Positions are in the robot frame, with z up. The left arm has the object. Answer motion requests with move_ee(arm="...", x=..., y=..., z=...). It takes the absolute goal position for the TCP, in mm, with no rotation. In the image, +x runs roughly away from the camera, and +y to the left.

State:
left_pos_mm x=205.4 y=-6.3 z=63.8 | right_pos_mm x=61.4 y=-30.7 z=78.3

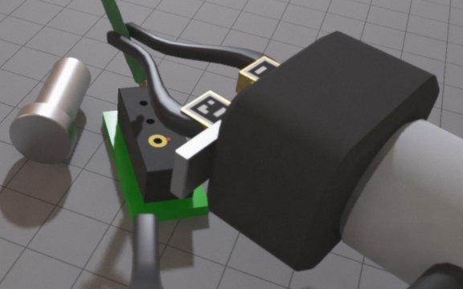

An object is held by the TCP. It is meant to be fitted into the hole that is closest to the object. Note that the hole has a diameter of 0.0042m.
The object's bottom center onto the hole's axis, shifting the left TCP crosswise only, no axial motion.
move_ee(arm="left", x=204.3, y=-6.7, z=63.8)
